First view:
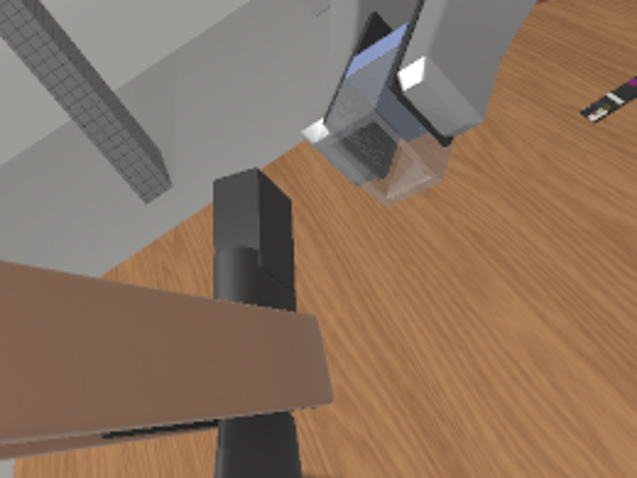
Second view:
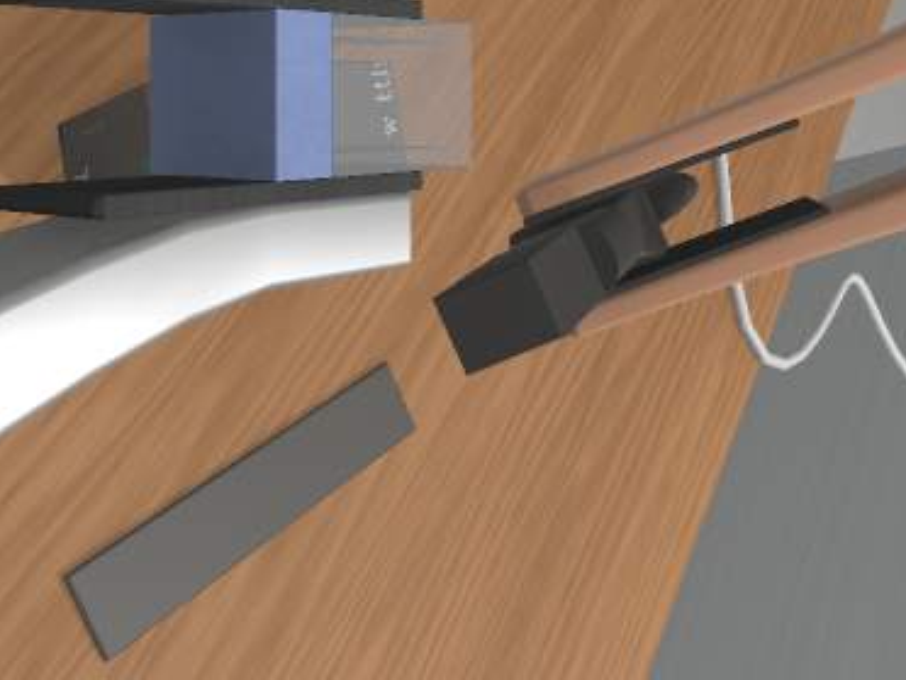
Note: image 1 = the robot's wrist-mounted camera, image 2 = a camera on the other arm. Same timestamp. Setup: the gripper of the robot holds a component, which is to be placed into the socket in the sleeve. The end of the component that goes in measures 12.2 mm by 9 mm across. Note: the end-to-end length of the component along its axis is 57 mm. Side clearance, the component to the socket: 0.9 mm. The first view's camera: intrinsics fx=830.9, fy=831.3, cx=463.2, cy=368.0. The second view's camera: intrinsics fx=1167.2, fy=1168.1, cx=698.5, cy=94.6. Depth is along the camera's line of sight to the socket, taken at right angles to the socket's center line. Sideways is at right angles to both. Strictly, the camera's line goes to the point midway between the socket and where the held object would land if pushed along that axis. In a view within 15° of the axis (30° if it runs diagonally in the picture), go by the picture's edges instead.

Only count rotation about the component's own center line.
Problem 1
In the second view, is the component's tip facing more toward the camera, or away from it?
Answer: Toward

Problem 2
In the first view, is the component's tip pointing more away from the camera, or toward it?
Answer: Away

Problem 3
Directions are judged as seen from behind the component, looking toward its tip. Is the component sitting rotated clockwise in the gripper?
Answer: Yes
